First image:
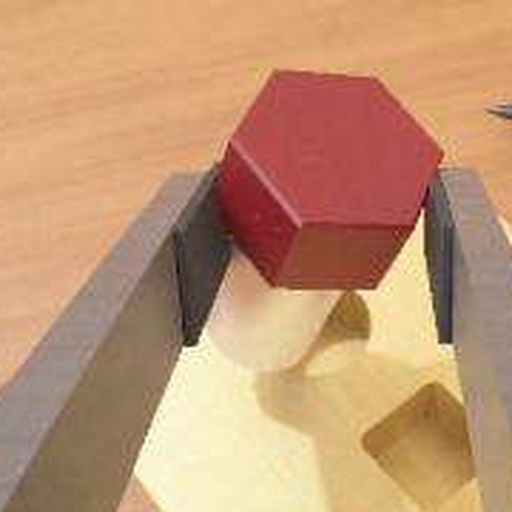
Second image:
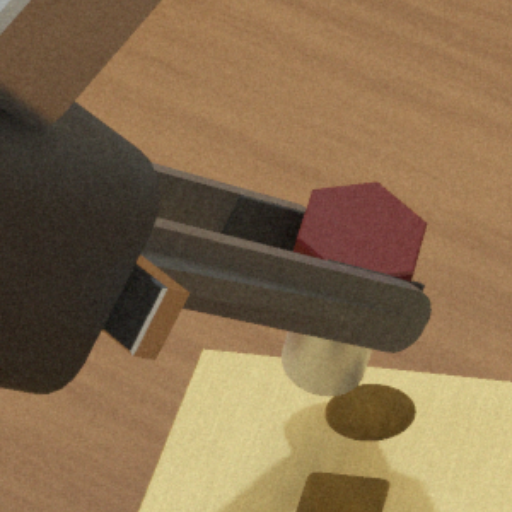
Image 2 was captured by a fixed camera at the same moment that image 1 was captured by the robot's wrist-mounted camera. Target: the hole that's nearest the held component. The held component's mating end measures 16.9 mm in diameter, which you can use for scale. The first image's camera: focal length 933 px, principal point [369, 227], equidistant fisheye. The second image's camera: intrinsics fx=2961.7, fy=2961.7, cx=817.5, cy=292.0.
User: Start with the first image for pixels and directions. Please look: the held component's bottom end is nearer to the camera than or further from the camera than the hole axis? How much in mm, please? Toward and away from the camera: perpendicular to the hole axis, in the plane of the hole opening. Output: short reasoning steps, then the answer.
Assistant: The first image: leading end at [258, 324], hole at [315, 324]
The second image: leading end at [322, 365], hole at [370, 412]
Let g be the gap along the axis, d the offset away from the first image's camera, and s the offset to the right in the first image
s ≈ -8.9 mm
In the first image it looks 1.2 mm out along the axis: 0.49 g + 0.87 d + 0.05 s = 1.2
In the second image it looks 9.7 mm out along the axis: 0.77 g + 0.48 d - 0.42 s = 9.7
Solving: g = 10.1 mm, d = -3.8 mm
Final answer: 3.8 mm nearer

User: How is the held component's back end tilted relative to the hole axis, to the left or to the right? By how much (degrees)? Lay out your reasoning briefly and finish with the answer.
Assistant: Leading end at [258, 324]
30 mm back along its center line: [310, 212]
If it were straight, that would be at [231, 206]
The difference has a component of 76.5 px to the right
At about 8.0 px/mm, that's 76.5 / 8.0 = 9.6 mm
Its back end leans asin(9.6 / 30) = 19° that way, so its leading end points to the left
Final answer: 19 degrees right

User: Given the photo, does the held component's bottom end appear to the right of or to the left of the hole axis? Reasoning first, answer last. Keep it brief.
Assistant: Leading end at [258, 324], hole at [315, 324]
Gap along the axis ≈ 10.2 mm
Pushed straight in, it lands at [265, 355]
Its miss has a component of 54.8 px to the left
Scale that way ≈ 6.17 px/mm
Offset = 54.8 / 6.17 = 8.9 mm
Final answer: Left
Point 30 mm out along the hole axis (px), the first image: [302, 217]
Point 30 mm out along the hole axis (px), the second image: [367, 294]
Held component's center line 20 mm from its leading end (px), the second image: [340, 305]
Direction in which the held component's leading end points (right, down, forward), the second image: [-0.30, 0.60, 0.74]
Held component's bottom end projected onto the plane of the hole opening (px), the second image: [324, 404]
